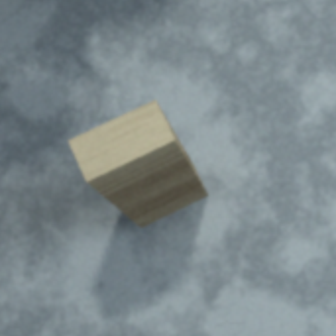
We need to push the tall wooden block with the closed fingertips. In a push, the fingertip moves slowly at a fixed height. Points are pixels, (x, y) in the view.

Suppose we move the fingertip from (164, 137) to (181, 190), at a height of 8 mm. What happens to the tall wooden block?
It slides, and turns clockwise by about 35° (seen from above).
